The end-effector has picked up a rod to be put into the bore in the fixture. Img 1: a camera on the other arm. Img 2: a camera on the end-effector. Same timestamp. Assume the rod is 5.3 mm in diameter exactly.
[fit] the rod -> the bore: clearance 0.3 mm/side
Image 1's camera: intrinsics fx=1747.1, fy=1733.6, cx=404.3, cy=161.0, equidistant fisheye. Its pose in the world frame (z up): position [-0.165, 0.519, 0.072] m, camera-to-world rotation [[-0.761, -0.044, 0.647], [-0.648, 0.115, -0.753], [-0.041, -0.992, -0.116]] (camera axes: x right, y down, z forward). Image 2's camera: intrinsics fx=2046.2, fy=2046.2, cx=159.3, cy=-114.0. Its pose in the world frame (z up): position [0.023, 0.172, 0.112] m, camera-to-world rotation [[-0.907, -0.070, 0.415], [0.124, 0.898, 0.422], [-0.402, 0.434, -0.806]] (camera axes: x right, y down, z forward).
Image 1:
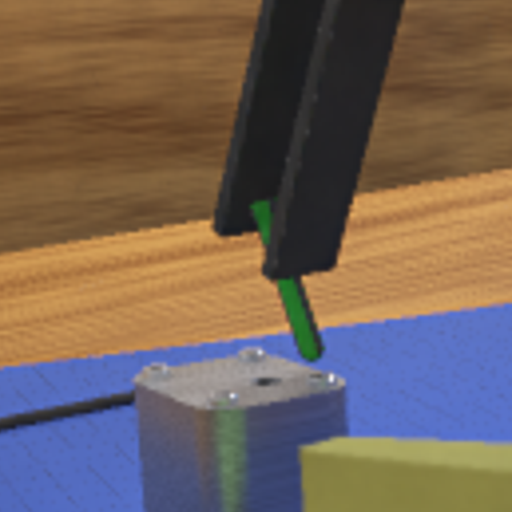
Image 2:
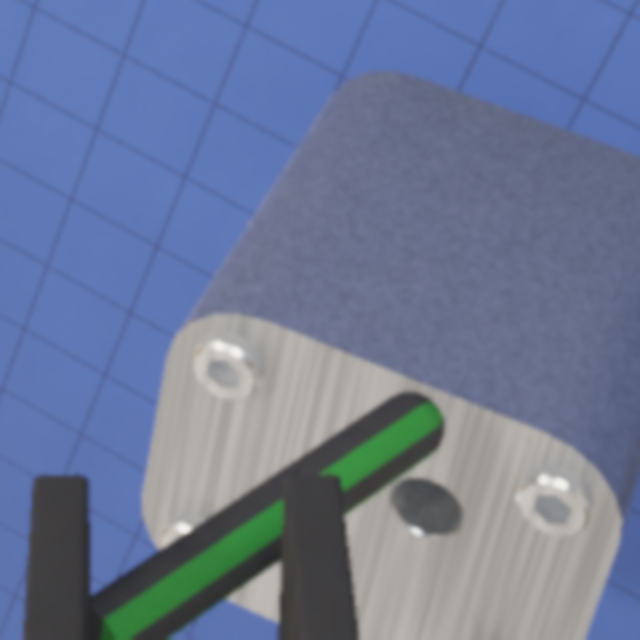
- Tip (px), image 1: (315, 361)
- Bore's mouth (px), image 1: (266, 381)
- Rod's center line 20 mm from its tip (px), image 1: (283, 266)
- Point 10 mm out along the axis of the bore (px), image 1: (263, 331)
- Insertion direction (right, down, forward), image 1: [0.04, 0.99, 0.12]
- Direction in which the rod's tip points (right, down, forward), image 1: [0.32, 0.92, -0.21]
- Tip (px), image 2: (433, 411)
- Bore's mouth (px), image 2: (426, 508)
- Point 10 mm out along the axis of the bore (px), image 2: (387, 596)
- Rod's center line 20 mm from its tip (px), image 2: (244, 539)
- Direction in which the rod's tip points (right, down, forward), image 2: [0.75, -0.31, 0.58]
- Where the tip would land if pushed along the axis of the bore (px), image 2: (440, 395)
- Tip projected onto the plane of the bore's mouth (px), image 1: (315, 370)
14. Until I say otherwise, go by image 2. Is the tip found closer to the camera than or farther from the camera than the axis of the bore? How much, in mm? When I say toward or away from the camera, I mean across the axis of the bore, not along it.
12 mm closer
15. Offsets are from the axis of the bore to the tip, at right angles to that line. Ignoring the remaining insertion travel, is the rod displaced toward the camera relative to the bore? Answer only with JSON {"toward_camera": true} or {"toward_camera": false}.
{"toward_camera": true}
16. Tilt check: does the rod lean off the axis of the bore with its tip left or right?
Right
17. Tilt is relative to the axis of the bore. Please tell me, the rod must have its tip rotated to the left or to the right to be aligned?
To the left.
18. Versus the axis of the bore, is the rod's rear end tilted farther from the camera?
Yes
